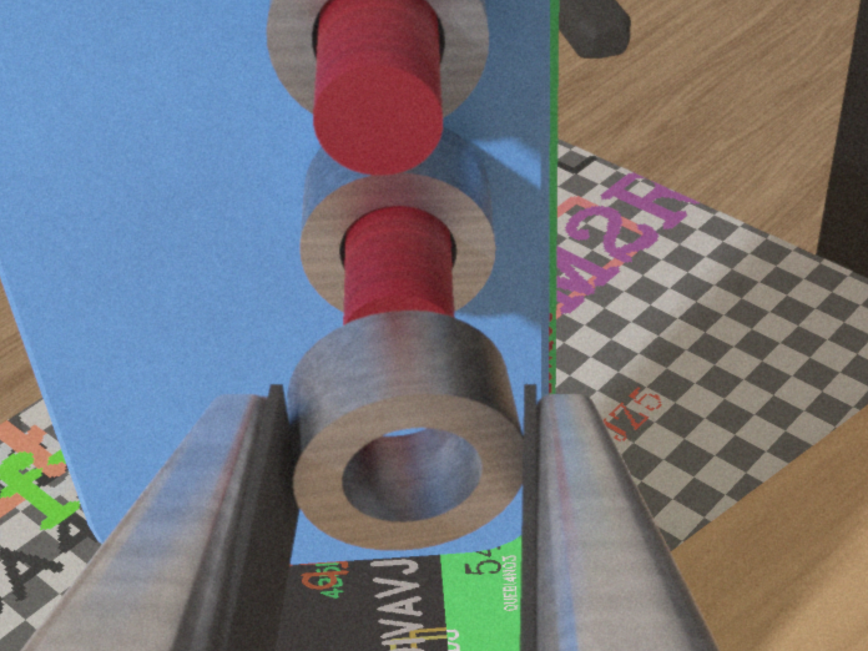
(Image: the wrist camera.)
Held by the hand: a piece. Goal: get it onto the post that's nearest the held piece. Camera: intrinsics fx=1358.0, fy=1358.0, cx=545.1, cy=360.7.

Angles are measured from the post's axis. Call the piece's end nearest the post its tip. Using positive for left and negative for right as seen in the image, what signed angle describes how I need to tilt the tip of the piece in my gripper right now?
-5.9°
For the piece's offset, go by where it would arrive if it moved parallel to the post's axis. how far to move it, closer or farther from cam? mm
farther, 1 mm
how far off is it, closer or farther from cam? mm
closer, 1 mm
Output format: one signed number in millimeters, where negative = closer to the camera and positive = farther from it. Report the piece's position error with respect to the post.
-1
